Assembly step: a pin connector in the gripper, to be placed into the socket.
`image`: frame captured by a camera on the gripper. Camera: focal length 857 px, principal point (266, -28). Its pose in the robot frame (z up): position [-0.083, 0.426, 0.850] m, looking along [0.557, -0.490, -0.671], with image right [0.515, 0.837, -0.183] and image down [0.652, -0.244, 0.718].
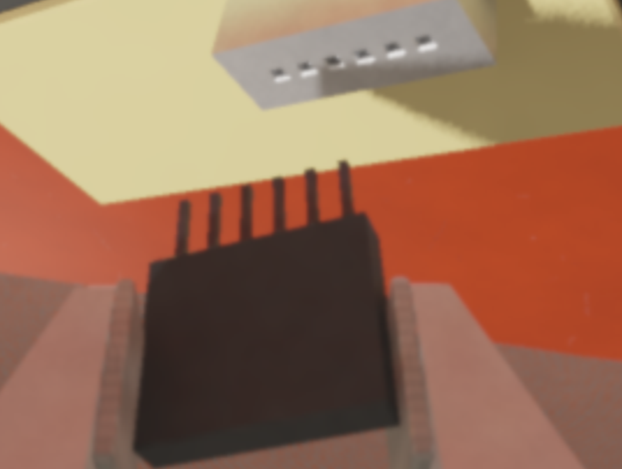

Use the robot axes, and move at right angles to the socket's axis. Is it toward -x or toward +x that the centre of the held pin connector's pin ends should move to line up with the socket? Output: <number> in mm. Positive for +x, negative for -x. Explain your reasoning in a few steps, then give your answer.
Move to the right ≈ 6.4 mm, along [0.58, 0.81, 0.00]
Move away from the viewer ≈ -6.8 mm, along [0.81, -0.58, 0.00]
x: 6.4 × 0.58 + -6.8 × 0.81 = -1.8 mm
So: -1.8

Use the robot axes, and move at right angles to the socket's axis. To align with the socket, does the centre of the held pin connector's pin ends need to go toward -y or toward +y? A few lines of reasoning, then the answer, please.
Move to the right ≈ 6.4 mm, along [0.58, 0.81, 0.00]
Move away from the viewer ≈ -6.8 mm, along [0.81, -0.58, 0.00]
y: 6.4 × 0.81 + -6.8 × -0.58 = 9.1 mm
So: +y

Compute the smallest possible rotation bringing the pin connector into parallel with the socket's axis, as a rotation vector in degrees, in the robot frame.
[13, 1, 0]

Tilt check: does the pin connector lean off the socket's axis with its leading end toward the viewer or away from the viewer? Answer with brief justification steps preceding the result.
If it were straight, the pin connector would be seen about 61° from end-on
It's seen about 53° from end-on
Its back end leans 61 - 53 = 8° toward the viewer, so its leading end points away from the viewer
So: away

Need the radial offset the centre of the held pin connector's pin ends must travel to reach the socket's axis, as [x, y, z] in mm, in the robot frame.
[-1.8, 9.1, 0.0]

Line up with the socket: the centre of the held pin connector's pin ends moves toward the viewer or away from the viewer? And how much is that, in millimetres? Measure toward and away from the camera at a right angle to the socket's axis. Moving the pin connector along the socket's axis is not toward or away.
6.8 mm toward

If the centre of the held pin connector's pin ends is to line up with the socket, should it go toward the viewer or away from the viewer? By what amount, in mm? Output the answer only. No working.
6.8 mm toward

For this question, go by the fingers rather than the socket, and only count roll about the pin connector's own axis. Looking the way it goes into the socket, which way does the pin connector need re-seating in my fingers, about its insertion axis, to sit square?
Clockwise

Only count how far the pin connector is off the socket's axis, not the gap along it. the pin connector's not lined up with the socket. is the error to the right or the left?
to the left

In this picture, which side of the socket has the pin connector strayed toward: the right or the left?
It has strayed toward the left.

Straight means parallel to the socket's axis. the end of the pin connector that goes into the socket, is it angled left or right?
left

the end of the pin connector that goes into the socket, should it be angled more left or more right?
right

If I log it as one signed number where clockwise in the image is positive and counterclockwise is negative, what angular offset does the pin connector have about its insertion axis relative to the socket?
9°

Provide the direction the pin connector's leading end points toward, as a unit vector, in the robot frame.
[0.02, -0.23, -0.97]

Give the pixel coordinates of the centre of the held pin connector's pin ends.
(262, 183)

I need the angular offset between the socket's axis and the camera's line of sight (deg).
52

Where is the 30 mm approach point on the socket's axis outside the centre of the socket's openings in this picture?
(304, 344)

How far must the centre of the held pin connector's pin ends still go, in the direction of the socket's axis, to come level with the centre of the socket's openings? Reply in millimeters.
12.5 mm

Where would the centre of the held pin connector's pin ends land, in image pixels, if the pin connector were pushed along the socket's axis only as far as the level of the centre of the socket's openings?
(283, 85)
